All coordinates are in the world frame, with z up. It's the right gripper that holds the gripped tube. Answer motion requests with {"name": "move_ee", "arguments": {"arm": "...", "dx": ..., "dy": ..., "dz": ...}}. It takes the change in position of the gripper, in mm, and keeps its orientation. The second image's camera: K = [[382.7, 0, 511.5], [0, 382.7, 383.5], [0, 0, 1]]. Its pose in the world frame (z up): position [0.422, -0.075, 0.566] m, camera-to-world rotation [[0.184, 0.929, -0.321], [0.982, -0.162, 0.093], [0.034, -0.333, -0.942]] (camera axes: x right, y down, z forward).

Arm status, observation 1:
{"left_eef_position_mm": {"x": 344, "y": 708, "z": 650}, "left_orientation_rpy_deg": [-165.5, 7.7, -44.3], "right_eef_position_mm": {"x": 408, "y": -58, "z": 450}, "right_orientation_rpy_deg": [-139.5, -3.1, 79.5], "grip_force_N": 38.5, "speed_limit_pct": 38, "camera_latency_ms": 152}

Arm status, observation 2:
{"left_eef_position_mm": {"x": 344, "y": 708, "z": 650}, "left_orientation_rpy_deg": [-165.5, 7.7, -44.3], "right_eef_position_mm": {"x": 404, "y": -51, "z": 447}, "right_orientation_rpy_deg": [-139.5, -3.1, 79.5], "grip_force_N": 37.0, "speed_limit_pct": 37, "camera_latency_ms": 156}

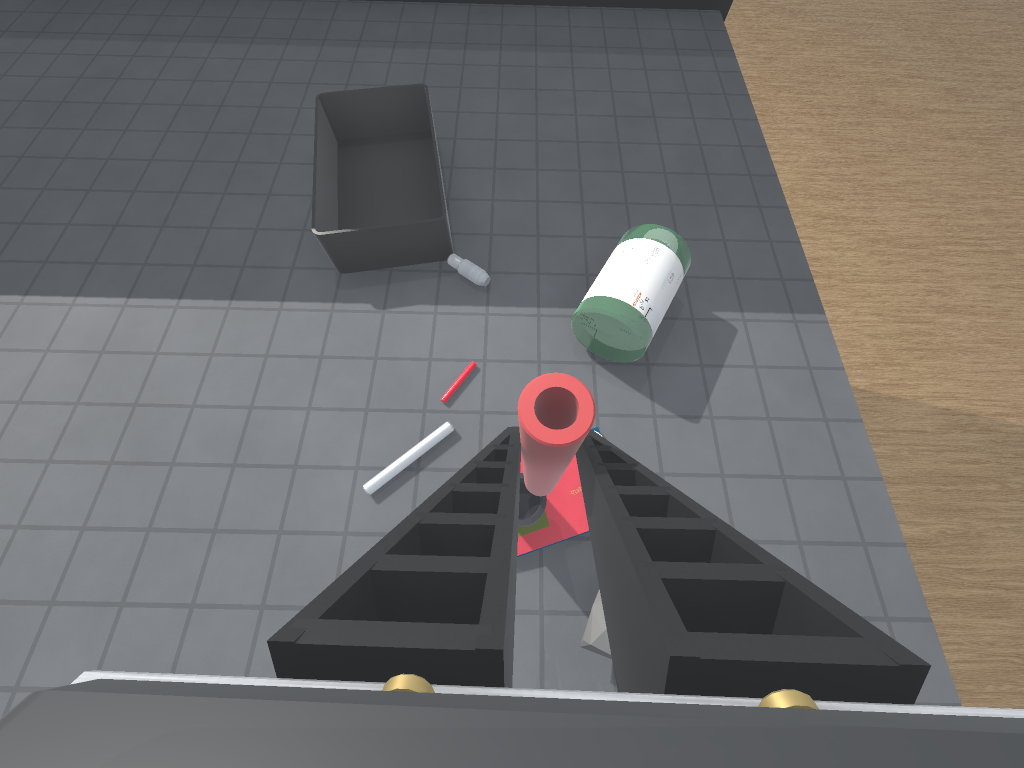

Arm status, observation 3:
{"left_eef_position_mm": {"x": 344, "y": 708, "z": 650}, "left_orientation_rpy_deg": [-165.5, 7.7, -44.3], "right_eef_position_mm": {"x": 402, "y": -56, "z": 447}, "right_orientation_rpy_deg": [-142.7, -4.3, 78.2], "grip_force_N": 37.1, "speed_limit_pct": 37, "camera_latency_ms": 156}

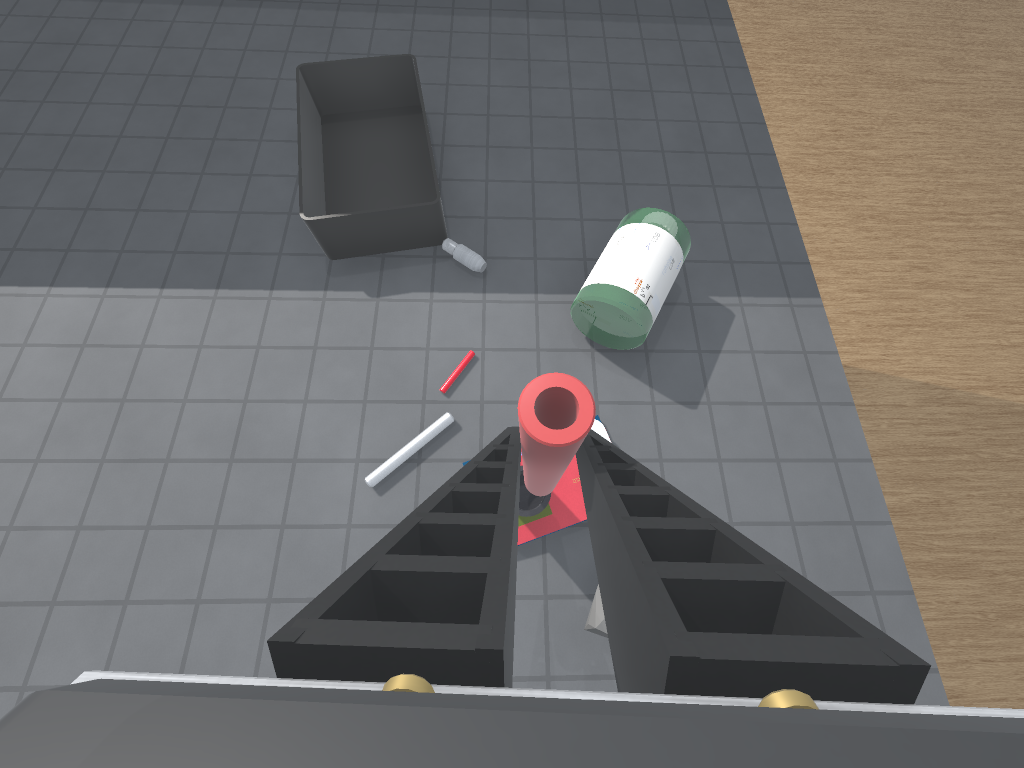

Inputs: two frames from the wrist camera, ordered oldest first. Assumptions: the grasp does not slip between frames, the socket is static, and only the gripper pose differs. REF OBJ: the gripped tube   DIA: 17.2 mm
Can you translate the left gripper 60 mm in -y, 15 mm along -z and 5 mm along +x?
{"name": "move_ee", "arguments": {"arm": "left", "dx": 5, "dy": -60, "dz": -15}}
